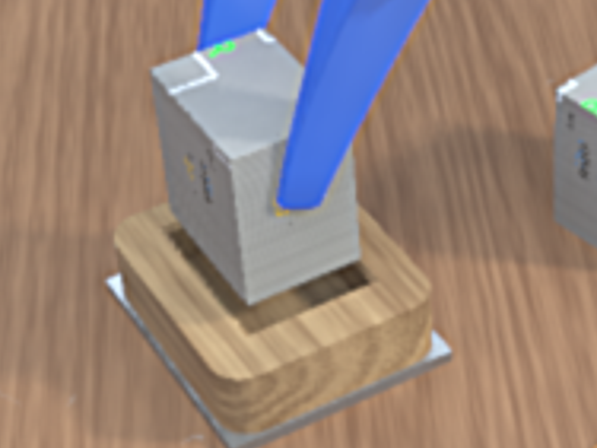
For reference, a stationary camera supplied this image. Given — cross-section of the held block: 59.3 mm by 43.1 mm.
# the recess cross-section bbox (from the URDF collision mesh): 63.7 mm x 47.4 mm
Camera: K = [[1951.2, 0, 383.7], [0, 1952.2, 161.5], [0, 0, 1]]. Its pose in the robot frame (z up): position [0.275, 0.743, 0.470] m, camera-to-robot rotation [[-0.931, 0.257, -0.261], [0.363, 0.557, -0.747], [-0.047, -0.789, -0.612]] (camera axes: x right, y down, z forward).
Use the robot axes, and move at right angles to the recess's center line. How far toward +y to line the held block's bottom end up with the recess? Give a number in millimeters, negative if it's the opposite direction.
-1
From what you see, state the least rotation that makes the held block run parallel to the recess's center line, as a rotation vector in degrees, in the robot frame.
[0, 0, 0]
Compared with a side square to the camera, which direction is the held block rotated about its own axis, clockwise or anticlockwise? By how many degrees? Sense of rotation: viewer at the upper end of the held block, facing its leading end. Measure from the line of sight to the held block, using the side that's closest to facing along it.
24° anticlockwise
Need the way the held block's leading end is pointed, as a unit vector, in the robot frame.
[0.00, 0.00, -1.00]
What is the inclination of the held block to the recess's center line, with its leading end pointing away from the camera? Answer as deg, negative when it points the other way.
0
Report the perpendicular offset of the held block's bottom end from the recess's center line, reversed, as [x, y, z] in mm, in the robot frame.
[-0.5, -0.5, 0.0]
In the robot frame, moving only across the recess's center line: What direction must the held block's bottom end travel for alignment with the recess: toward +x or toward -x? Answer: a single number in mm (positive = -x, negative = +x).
1
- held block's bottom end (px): [263, 234]
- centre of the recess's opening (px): [266, 253]
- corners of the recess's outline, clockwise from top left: [166, 229], [283, 183], [371, 279], [248, 331]
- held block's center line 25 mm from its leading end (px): [257, 177]
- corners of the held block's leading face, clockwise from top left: [170, 211], [278, 169], [360, 258], [247, 306]
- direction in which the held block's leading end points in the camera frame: [0.05, 0.79, 0.61]
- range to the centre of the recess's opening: 68.2 cm
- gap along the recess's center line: 9 mm
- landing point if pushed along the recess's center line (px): [265, 255]
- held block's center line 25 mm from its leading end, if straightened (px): [257, 178]
